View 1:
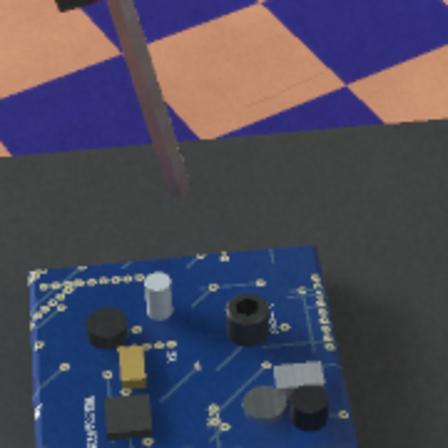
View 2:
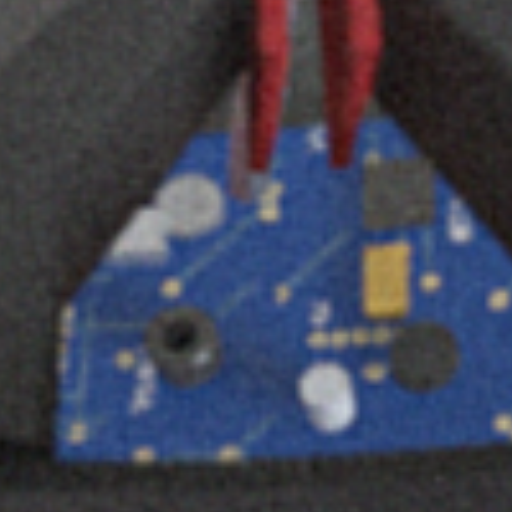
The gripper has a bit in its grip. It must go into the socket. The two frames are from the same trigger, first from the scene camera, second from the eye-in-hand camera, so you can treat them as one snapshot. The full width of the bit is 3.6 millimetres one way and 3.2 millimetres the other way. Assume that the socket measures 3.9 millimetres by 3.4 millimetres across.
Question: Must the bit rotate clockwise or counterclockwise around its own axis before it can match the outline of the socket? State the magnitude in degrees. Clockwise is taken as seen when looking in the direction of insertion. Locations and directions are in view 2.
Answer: Hard to tell from this view: probably between 17° clockwise and 15° counterclockwise. A closer look or another angle would help.
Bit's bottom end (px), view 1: (179, 189)
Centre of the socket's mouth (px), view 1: (247, 307)
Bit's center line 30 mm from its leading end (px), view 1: (126, 19)
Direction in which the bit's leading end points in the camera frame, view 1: [0.18, 0.66, 0.73]
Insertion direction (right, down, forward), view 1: [0.00, 0.69, 0.73]
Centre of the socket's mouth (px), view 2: (178, 335)
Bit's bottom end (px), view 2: (247, 185)
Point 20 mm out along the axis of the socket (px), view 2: (142, 245)
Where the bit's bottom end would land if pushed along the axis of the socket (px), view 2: (282, 313)
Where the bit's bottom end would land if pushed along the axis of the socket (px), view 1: (188, 321)
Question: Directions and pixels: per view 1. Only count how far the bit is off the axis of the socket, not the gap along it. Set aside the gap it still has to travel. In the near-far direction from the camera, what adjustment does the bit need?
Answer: Move it farther from the camera.
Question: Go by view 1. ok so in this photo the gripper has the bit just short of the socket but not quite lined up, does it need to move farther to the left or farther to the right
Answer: farther to the right
